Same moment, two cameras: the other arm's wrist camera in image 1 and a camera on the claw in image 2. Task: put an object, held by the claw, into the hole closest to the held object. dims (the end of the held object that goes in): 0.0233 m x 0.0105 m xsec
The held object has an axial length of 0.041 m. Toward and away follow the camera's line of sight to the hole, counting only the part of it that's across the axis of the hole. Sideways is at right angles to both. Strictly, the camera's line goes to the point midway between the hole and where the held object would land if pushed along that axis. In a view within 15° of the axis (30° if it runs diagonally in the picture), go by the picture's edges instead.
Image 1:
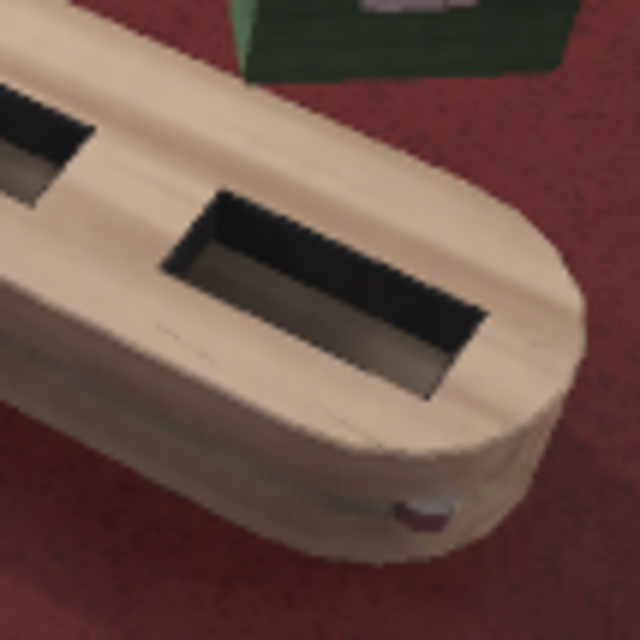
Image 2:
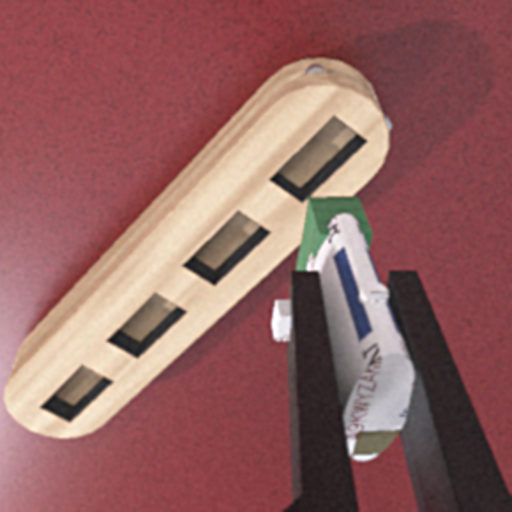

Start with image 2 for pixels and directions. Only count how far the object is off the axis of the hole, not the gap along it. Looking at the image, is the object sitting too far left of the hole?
Yes
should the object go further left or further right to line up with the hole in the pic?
further right
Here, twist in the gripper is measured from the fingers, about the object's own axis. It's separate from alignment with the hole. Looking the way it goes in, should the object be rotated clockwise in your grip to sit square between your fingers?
No
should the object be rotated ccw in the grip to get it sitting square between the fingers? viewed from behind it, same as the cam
yes
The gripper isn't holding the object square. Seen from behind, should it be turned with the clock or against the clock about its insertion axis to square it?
It should be turned against the clock.
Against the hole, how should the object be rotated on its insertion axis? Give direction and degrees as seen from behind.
Clockwise 35.0°
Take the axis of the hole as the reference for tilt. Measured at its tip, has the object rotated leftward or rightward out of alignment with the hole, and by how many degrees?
Leftward, 4.7°
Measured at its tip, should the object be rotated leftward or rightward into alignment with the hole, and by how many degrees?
Rightward, 4.7°
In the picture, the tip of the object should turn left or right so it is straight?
right
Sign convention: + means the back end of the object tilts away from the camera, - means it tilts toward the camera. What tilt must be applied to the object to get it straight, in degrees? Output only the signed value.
-5.2
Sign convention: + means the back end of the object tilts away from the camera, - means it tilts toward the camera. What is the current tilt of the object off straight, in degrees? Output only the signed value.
+5.2
